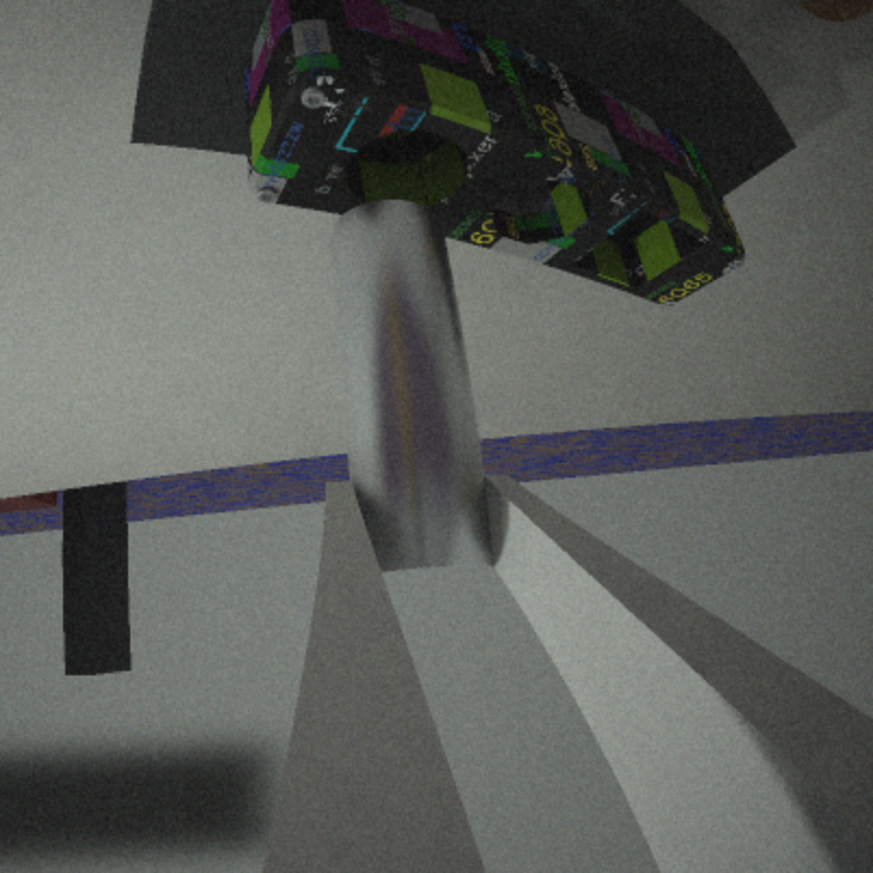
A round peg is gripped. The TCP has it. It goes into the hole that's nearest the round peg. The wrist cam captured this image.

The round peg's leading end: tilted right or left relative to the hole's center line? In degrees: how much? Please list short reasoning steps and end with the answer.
Leading end at (385, 235)
50 mm back along its center line: (410, 415)
If it were straight, that would be at (412, 415)
The difference has a component of 1.8 px left
At about 4.41 px/mm, that's 1.8 / 4.41 = 0.4 mm
Its tail end leans asin(0.4 / 50) = 0° that way
So: 0 degrees

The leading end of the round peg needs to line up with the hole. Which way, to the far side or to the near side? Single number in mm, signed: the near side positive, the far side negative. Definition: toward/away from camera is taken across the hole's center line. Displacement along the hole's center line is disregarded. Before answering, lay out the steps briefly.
Leading end at (385, 235), hole at (407, 173)
Gap along the axis ≈ 14.8 mm
Pushed straight in, it lands at (378, 193)
Its miss has a component of 15.9 px to the far side
Scale that way ≈ 2.4 px/mm
Offset = 15.9 / 2.4 = 6.6 mm
So: 6.6

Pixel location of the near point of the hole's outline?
(399, 131)

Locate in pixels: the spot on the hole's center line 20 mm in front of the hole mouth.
(419, 232)

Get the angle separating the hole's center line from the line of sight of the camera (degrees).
48

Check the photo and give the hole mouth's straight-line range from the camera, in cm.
16.7 cm
